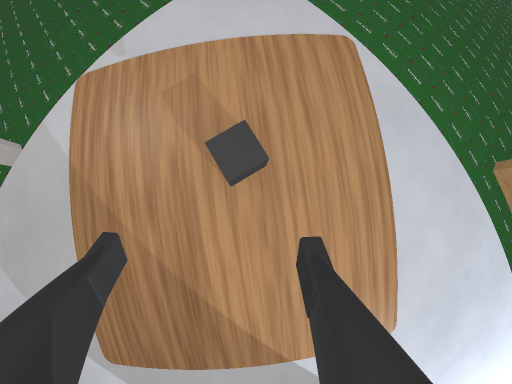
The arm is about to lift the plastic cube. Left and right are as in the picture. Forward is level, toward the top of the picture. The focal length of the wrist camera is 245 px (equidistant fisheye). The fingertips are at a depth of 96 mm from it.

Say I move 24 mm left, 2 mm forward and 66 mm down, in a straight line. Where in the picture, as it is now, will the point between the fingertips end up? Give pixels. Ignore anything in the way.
(188, 230)

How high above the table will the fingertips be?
29 mm

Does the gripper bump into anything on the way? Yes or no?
No

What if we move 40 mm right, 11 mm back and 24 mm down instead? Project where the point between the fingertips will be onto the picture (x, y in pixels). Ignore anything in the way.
(291, 264)

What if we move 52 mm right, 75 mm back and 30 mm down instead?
(305, 358)
